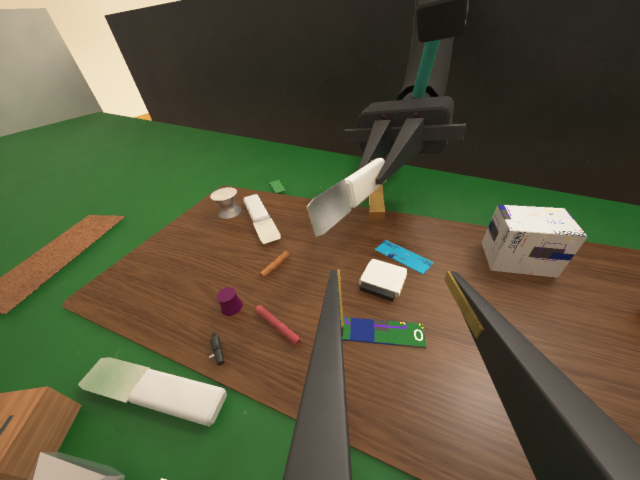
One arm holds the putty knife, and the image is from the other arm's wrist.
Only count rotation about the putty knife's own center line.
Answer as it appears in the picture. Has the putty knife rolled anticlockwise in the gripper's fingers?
Yes
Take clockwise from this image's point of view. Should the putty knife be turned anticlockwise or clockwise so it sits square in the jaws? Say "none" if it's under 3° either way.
Clockwise
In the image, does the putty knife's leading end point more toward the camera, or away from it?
Toward
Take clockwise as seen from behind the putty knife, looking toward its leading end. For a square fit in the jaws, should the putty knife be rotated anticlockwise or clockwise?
Anticlockwise
